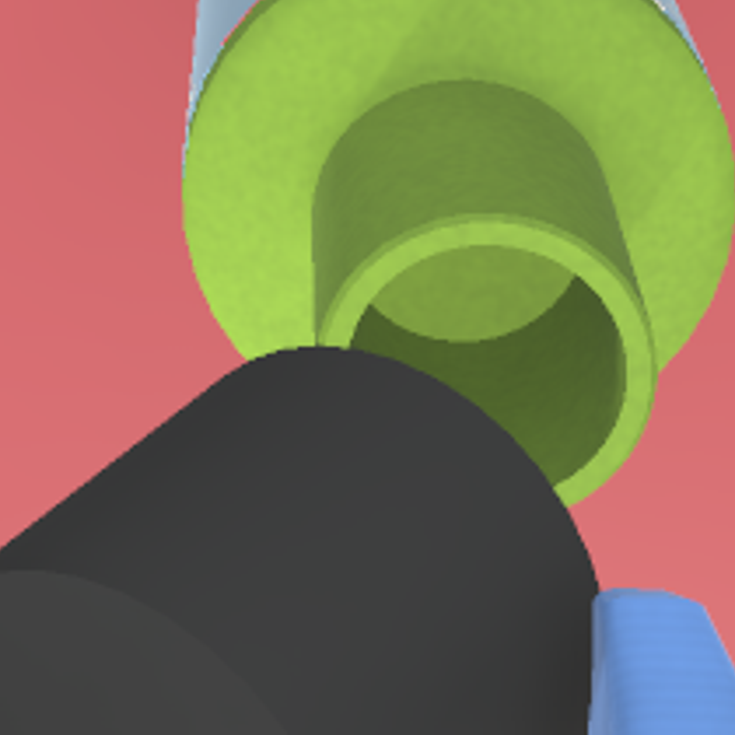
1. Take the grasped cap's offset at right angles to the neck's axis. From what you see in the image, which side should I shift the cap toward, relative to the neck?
The right

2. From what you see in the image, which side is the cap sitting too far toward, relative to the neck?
The left

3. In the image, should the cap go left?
No

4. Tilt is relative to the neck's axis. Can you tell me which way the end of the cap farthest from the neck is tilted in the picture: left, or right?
Left

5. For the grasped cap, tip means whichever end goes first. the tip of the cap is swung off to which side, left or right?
right
